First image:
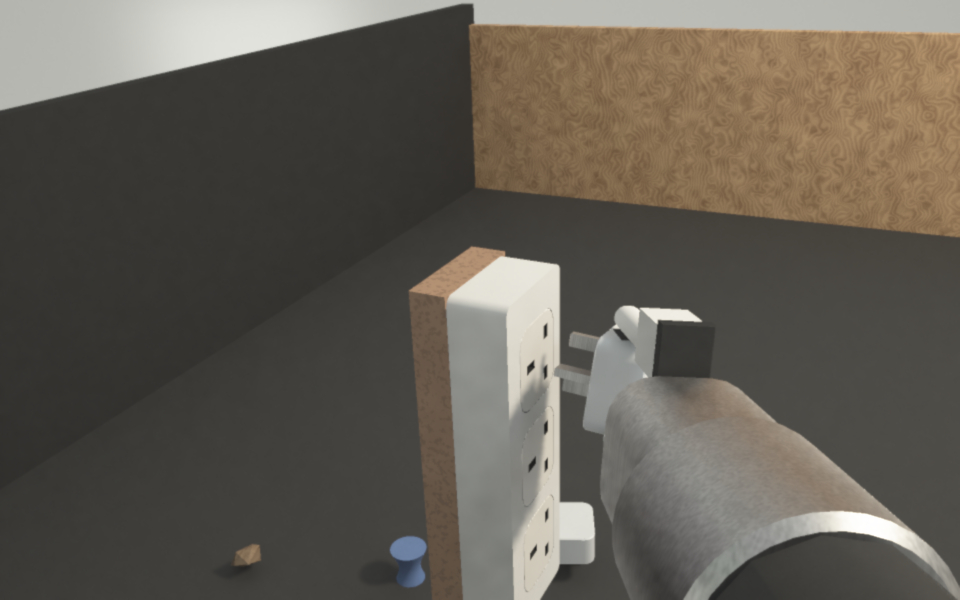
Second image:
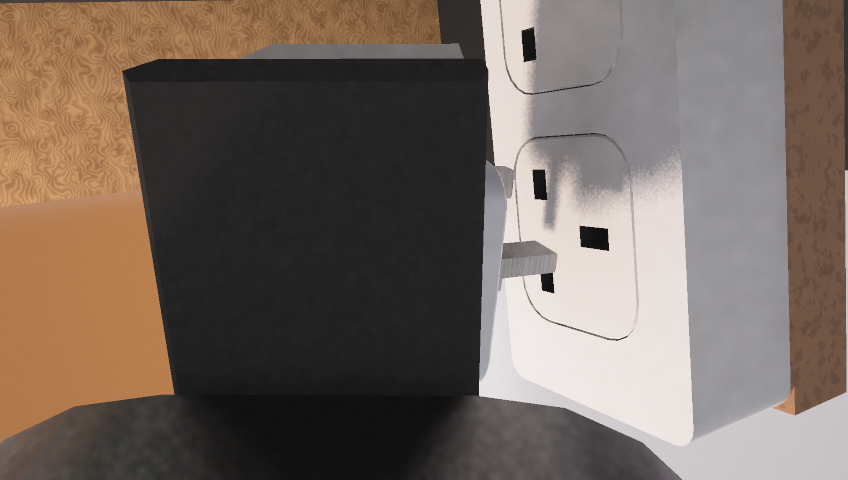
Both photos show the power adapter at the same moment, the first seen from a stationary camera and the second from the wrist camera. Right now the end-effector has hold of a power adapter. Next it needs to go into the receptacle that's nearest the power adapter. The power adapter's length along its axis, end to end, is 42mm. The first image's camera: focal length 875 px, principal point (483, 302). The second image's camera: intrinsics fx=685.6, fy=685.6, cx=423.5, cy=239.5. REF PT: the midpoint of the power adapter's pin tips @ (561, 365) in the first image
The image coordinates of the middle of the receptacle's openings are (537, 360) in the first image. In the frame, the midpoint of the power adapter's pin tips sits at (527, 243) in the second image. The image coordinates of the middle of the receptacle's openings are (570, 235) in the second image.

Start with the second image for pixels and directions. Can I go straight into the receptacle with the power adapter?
No. Tilt the power adapter's back end 5.6° down in the image and 2.9° toward the camera, pivoting on its leading end. Roll it 13.6° counterclockwise, as seen from its back end. Then push it straight in.
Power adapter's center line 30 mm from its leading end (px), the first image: (624, 381)
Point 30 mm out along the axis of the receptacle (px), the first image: (598, 372)
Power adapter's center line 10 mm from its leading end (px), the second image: (485, 247)
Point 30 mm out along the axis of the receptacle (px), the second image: (454, 259)
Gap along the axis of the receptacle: 12 mm
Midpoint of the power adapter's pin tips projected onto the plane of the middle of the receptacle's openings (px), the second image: (570, 234)
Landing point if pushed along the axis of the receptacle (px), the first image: (537, 360)
